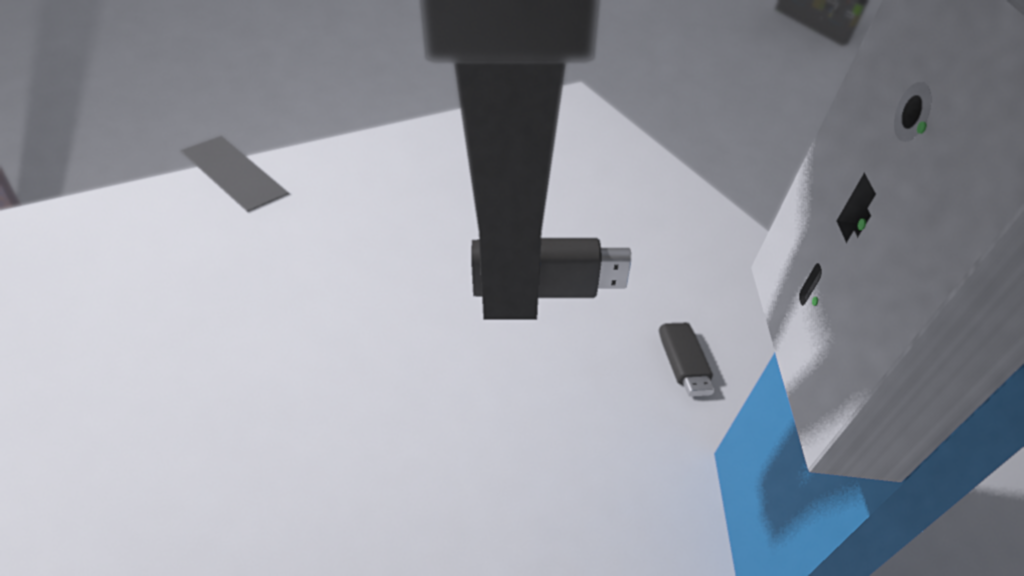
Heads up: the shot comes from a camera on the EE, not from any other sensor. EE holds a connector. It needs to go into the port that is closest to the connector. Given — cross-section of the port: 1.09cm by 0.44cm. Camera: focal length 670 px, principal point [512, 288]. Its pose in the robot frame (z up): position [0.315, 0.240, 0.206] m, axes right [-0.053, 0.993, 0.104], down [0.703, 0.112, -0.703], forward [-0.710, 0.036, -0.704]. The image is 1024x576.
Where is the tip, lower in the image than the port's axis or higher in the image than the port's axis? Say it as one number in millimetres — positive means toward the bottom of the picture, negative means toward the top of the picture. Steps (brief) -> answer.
Tip at [628, 268], port at [810, 284]
Gap along the axis ≈ 39.3 mm
Pushed straight in, it lands at [807, 289]
Its miss has a component of 5.4 px toward the bottom of the picture
Scale that way ≈ 4.63 px/mm
Offset = 5.4 / 4.63 = 1.2 mm
Final answer: 1.2
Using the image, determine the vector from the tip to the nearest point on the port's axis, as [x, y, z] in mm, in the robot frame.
[0.0, 0.0, 1.6]
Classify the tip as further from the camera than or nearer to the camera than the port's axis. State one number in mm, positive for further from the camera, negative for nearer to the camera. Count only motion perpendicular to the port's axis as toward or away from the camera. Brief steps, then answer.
Tip at [628, 268], port at [810, 284]
Gap along the axis ≈ 39.3 mm
Pushed straight in, it lands at [807, 289]
Its miss has a component of 2.3 px further from the camera
Scale that way ≈ 2.17 px/mm
Offset = 2.3 / 2.17 = 1.1 mm
Final answer: 1.1
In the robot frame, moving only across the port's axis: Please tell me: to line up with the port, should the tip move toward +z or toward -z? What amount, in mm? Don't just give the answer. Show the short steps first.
Move toward the bottom of the picture ≈ -1.2 mm, along [0.67, -0.01, -0.75]
Move further from the camera ≈ -1.0 mm, along [-0.75, 0.01, -0.67]
z: -1.2 × -0.75 + -1.0 × -0.67 = 1.6 mm
Final answer: +z, 1.6 mm
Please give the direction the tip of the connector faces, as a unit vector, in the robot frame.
[-0.06, 0.99, 0.10]
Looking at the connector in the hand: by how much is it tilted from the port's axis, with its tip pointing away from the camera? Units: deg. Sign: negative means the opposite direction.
-1
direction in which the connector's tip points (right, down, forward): [1.00, 0.00, 0.00]
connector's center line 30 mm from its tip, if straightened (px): [489, 251]
